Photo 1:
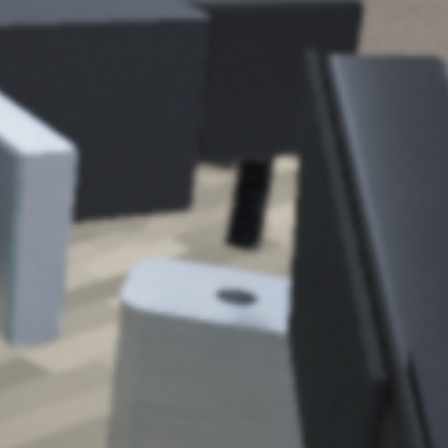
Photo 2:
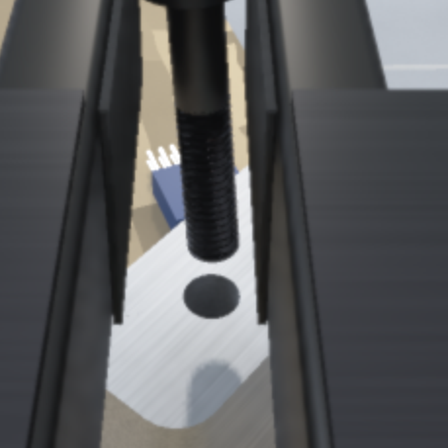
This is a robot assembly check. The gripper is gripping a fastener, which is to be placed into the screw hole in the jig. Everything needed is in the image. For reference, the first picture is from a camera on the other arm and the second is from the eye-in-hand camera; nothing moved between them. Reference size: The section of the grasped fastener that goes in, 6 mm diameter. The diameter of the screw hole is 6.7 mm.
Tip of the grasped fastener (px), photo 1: [242, 245]
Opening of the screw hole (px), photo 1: [236, 296]
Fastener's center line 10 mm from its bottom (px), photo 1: [253, 180]
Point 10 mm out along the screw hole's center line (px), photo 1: [244, 235]
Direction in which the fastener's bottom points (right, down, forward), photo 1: [-0.15, 0.96, 0.24]
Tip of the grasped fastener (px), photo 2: [213, 246]
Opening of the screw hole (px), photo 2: [211, 296]
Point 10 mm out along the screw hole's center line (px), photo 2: [212, 234]
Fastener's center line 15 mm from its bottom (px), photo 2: [205, 134]
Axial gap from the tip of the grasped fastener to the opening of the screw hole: 8.4 mm
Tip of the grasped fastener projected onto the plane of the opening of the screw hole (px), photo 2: [213, 297]
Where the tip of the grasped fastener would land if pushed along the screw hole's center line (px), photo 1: [235, 297]

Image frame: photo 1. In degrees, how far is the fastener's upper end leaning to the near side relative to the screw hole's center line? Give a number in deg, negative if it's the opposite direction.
-6

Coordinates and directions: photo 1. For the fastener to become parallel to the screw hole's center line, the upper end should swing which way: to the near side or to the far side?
Near side

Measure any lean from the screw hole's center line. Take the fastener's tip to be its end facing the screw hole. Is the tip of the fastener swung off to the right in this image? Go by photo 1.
No.

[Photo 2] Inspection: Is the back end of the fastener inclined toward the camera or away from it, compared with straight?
The back end is inclined 5° away from the camera.

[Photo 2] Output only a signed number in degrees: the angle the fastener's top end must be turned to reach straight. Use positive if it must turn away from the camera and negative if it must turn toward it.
-5
